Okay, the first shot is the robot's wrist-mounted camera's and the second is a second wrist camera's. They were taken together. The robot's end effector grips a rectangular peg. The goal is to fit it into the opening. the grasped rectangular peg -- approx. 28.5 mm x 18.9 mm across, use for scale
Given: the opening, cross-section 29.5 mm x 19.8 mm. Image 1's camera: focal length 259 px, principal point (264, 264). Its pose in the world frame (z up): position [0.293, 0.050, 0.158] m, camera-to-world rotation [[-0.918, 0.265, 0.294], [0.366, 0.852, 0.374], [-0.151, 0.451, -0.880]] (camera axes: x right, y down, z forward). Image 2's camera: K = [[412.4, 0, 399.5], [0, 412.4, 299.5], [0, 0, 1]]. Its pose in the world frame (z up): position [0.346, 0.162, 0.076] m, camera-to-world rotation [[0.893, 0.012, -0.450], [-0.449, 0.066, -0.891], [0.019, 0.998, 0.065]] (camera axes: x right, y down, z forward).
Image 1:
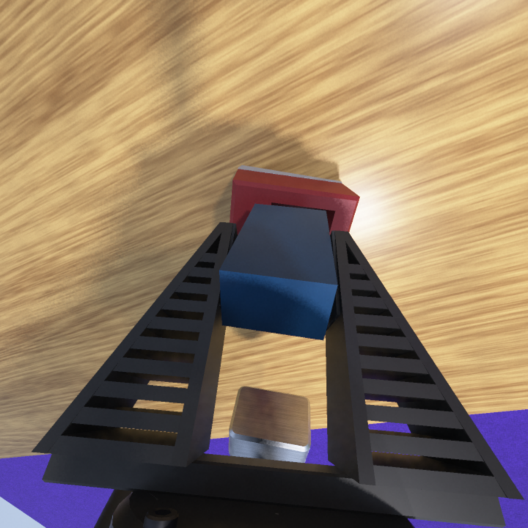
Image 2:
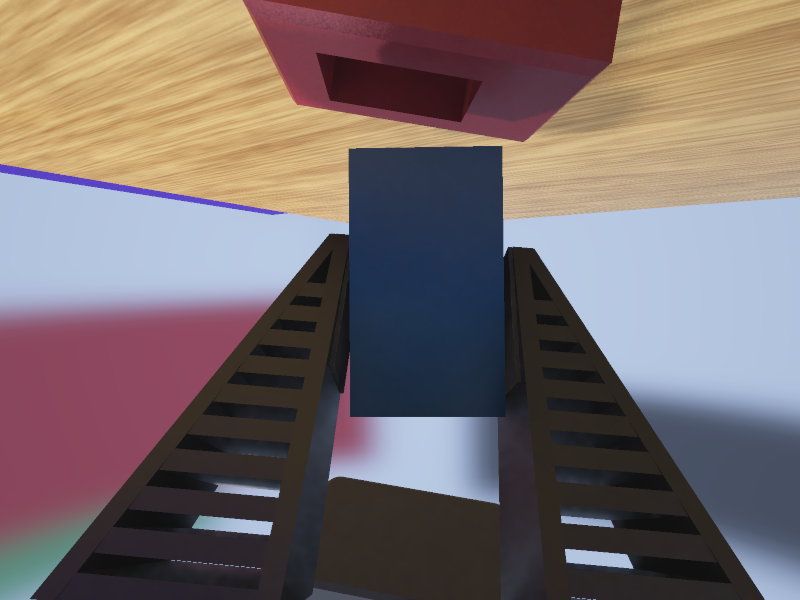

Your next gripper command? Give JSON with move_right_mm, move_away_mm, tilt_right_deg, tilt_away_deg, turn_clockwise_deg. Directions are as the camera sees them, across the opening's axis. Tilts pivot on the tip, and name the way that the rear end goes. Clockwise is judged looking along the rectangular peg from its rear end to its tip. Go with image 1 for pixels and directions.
{"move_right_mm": 5.1, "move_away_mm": 6.0, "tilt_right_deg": 10, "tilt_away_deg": 0, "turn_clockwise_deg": 4}
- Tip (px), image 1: (287, 228)
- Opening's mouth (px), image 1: (299, 227)
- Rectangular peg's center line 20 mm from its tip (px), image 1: (283, 251)
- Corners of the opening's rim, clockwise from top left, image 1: (271, 202), (335, 210), (324, 249), (265, 242)
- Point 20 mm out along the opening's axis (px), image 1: (305, 244)
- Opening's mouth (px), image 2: (397, 91)
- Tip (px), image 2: (423, 164)
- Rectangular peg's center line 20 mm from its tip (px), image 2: (424, 260)
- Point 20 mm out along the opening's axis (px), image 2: (383, 193)
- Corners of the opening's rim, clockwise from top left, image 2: (315, 52), (482, 81), (460, 122), (329, 100)
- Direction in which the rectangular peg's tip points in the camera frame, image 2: [-0.01, -1.00, 0.02]
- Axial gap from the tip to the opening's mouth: 12.4 mm
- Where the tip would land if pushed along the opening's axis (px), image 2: (432, 104)
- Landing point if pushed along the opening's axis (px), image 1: (285, 219)

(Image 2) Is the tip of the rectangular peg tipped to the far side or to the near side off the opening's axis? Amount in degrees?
Far side, 4.4°

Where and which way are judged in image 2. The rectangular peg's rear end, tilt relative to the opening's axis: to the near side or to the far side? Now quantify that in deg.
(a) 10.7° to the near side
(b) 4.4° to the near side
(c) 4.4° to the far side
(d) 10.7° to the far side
b
